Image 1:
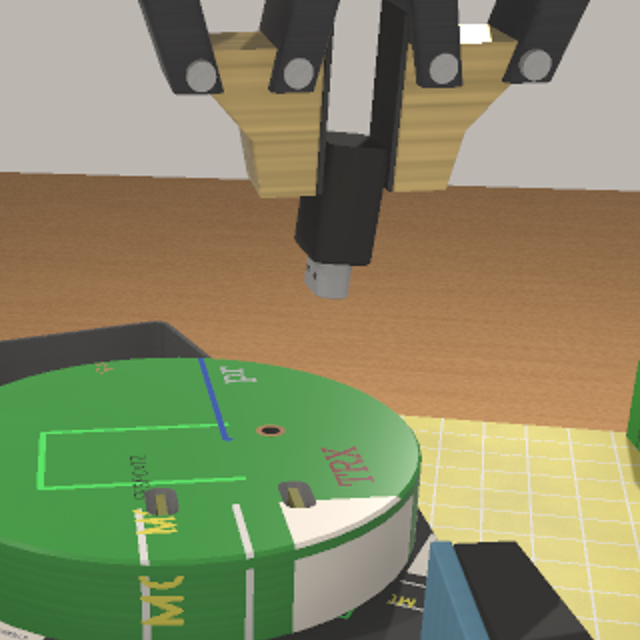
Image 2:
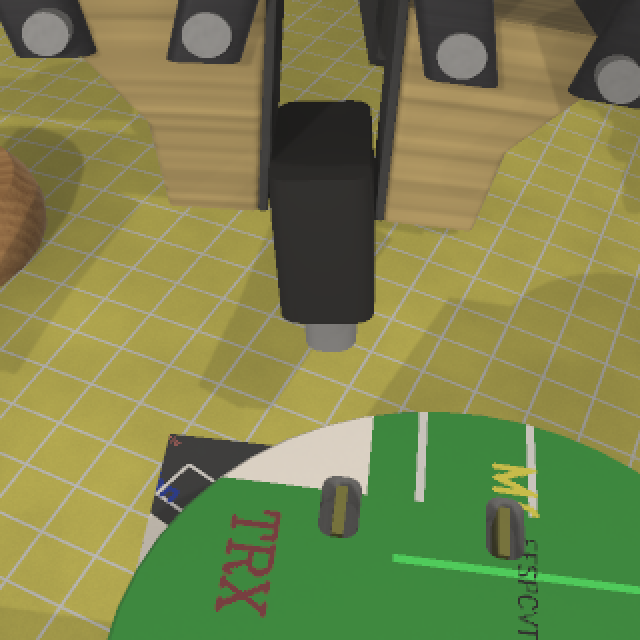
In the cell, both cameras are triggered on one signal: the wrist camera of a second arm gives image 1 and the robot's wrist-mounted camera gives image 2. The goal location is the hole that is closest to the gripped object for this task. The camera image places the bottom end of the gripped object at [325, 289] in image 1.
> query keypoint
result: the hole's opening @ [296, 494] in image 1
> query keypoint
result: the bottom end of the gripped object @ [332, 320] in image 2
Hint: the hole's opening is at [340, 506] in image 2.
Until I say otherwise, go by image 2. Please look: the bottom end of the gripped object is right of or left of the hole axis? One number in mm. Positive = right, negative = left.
-4
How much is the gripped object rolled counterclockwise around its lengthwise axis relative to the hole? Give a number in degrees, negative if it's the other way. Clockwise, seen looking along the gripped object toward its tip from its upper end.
3
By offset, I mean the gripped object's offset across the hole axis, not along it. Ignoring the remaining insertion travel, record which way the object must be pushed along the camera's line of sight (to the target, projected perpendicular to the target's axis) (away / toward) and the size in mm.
Away, 2 mm
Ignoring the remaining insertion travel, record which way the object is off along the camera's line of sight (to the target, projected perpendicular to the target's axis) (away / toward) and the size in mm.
Toward, 2 mm
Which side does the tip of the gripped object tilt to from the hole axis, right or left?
Right
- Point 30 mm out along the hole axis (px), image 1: [301, 345]
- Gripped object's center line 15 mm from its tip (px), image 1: [338, 205]
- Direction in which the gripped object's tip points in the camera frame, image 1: [-0.10, 0.90, 0.42]
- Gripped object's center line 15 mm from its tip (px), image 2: [326, 222]
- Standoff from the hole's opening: 40 mm
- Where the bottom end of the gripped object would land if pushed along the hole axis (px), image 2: [312, 511]
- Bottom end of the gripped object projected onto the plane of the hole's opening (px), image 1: [316, 489]
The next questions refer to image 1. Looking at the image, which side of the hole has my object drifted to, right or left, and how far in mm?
Right, 4 mm
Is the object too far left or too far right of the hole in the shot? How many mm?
Right, 4 mm
